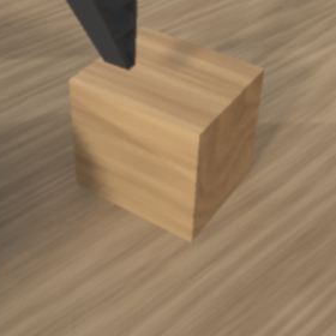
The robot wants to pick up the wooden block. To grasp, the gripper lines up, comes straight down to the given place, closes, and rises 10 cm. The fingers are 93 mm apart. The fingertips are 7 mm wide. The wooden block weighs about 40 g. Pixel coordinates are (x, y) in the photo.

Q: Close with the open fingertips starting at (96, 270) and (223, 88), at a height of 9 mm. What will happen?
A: It's held firmly, and lifts cleanly.
